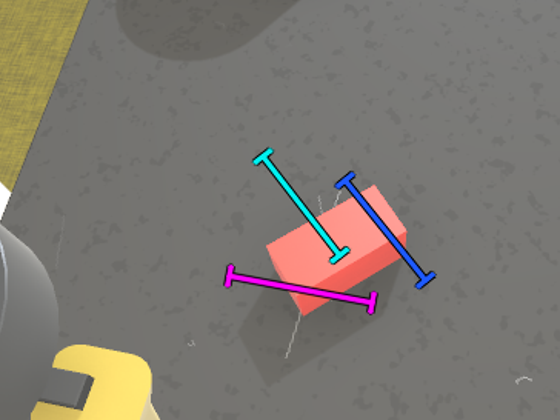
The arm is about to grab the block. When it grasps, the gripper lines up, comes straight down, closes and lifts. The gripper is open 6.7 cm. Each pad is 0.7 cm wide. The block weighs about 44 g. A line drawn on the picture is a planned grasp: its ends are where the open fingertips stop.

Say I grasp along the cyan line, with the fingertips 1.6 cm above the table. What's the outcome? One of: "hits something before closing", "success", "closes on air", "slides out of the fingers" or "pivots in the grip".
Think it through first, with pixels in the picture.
Open fingertips: (262, 156) and (339, 255)
Way in: a finger hits the block at (344, 240).
Answer: hits something before closing
